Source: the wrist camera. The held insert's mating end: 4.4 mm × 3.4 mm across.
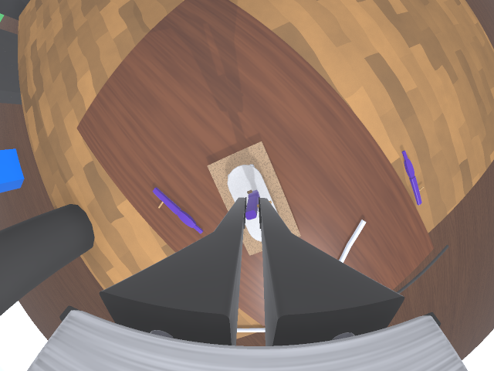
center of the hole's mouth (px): (249, 192)
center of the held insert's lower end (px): (255, 191)
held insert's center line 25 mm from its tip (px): (253, 198)
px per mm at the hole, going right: 1.2
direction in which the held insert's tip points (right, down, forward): [0.07, -0.17, 0.98]
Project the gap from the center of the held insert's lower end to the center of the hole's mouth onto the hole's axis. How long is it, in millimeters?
Can't tell exactly when looking along the axis: roughly 0 to 15 mm. A look from the side would help.
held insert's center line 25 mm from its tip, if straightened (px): (253, 198)
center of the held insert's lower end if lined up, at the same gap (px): (249, 192)
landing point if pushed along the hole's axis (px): (255, 191)
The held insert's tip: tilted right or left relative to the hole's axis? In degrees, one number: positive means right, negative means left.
0
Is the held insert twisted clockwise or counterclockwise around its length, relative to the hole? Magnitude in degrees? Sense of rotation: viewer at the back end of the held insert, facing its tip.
Can't tell exactly from this view: somewhere between 37 degrees clockwise and 9 degrees counterclockwise. I'd look again from closer, or from another side.
